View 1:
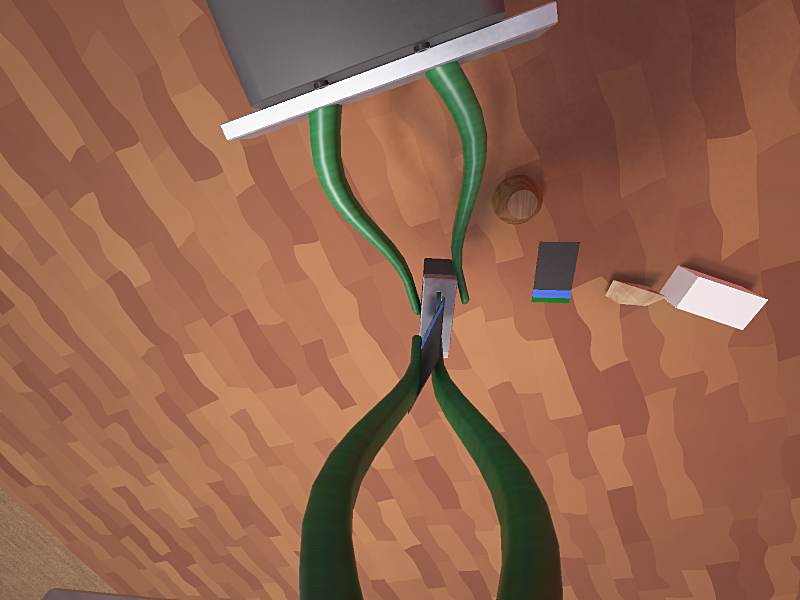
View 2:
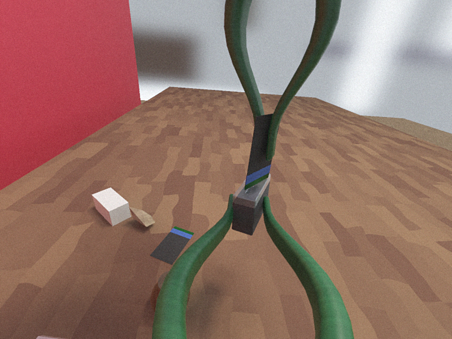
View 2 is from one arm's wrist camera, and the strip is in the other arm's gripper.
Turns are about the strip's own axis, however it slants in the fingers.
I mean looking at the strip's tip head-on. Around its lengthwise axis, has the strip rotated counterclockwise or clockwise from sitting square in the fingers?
counterclockwise
